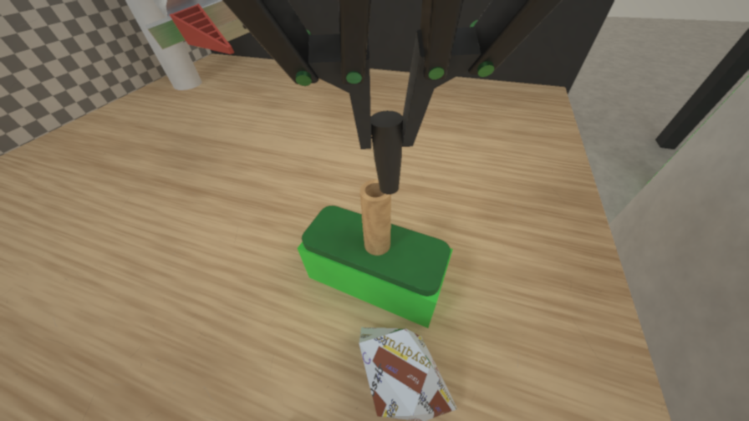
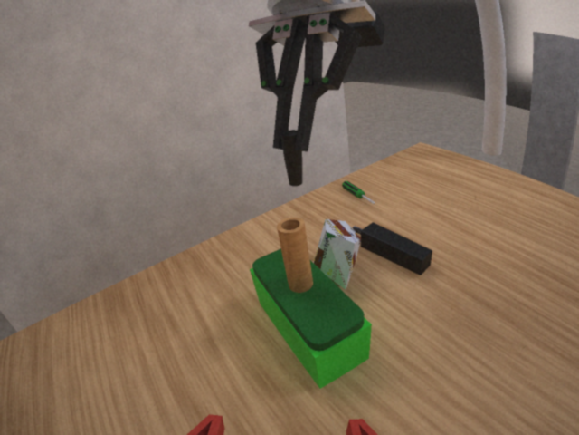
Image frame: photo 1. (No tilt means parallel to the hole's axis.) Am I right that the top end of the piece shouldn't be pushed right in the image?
No
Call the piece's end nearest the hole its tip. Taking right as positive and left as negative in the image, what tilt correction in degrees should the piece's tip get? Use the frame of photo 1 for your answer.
-3°
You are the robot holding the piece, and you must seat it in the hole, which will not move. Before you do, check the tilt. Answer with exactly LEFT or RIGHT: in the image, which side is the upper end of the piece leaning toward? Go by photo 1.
LEFT
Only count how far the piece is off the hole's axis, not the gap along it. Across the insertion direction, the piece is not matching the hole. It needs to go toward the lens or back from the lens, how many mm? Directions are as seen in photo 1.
Back from the lens, 23 mm.
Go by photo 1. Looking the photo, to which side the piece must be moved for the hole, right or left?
Left
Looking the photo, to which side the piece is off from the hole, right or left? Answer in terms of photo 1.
Right
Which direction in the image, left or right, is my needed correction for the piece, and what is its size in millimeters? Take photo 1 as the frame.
Left, 8 mm
